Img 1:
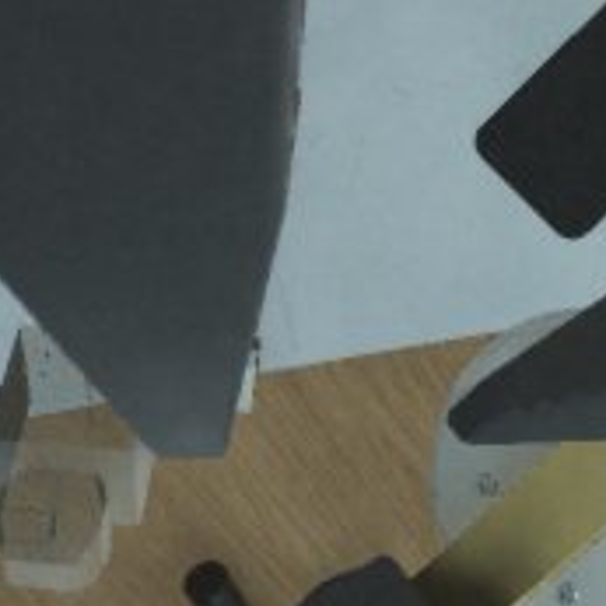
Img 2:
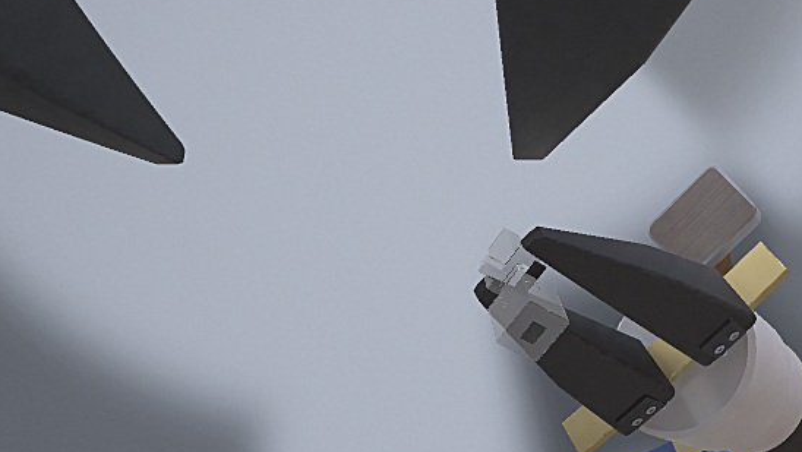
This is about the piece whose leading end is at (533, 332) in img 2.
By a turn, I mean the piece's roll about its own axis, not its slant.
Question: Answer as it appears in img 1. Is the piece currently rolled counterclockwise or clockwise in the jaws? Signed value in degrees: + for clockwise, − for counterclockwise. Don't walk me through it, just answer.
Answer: 8
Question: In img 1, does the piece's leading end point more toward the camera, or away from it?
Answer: Away
